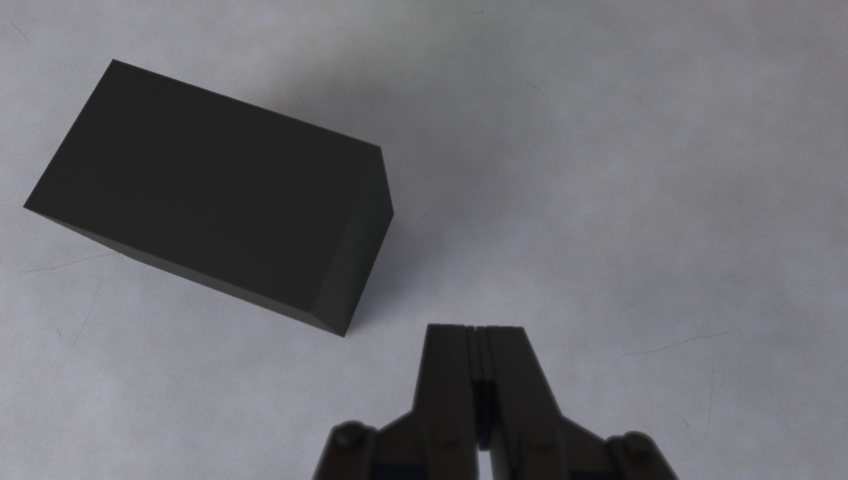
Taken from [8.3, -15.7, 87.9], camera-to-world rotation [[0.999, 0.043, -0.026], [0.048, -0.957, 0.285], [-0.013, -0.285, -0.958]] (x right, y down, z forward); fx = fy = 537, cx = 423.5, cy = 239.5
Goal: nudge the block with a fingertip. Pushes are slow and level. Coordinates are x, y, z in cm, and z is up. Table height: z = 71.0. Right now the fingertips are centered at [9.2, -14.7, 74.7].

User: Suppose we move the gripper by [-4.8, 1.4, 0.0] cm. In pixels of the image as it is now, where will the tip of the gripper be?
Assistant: [285, 293]

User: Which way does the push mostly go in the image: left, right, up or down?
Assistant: left

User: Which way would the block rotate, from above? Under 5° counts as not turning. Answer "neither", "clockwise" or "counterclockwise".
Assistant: clockwise

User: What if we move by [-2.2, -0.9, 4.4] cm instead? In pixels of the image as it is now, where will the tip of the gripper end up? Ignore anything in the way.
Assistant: [357, 385]

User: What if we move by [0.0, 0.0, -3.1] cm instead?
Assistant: [465, 365]

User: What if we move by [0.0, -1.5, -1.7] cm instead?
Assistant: [467, 422]
